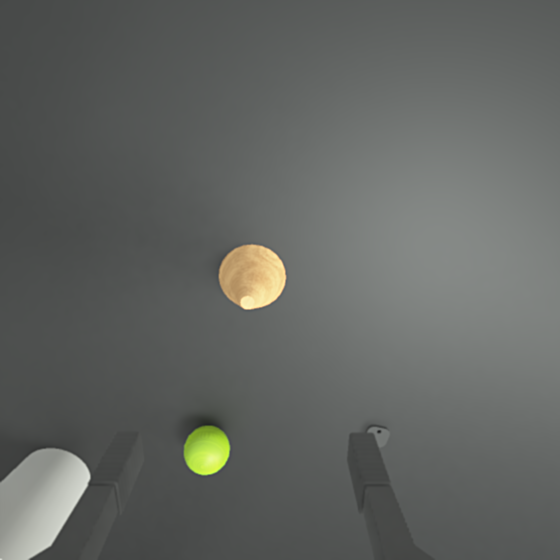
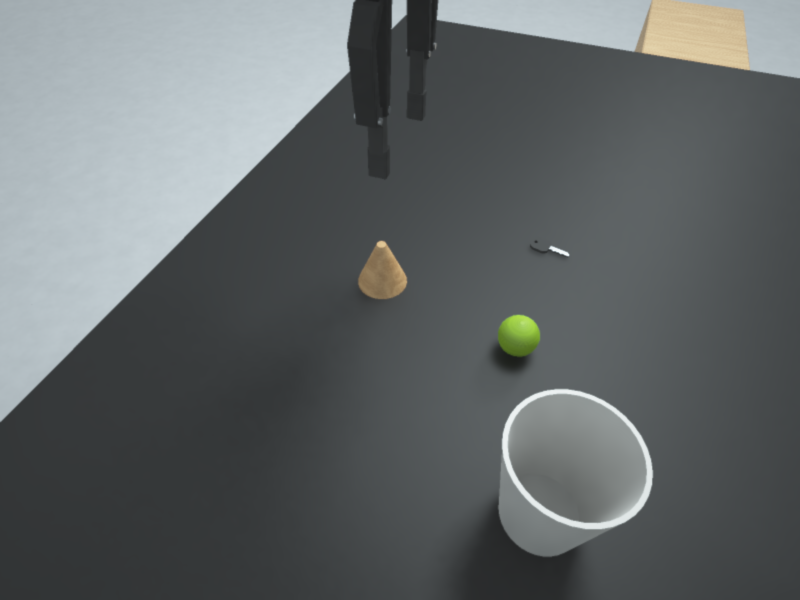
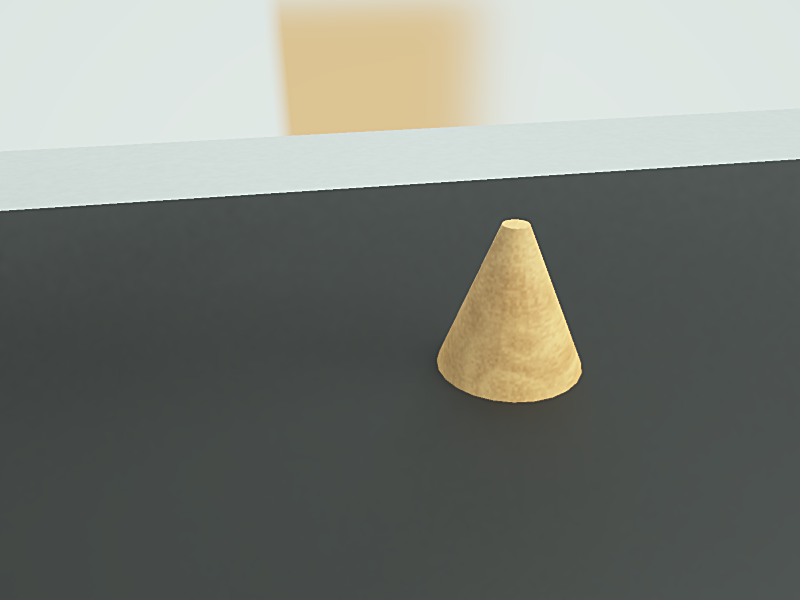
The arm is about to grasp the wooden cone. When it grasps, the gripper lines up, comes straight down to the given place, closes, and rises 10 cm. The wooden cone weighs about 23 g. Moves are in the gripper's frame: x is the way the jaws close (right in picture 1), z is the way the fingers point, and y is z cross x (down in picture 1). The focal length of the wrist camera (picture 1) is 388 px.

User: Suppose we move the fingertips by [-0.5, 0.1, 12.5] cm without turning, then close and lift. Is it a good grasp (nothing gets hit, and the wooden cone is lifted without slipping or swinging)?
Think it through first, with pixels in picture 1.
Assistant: Open fingertips: [194, 312] and [307, 313]
Their height above the table: 3.2 cm
Way in: clear.
The fingers overlap it by 0.5 cm from their tips.
They only catch its edge, so the first finger pushes it aside.
Answer: No.

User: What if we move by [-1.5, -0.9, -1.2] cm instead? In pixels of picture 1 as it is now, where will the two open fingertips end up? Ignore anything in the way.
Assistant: [82, 452] and [311, 452]

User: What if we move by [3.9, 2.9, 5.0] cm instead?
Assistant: [254, 421] and [401, 422]

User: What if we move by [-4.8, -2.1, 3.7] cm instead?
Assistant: [58, 347] and [231, 348]

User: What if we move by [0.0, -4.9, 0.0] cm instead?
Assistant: [128, 328] and [358, 330]
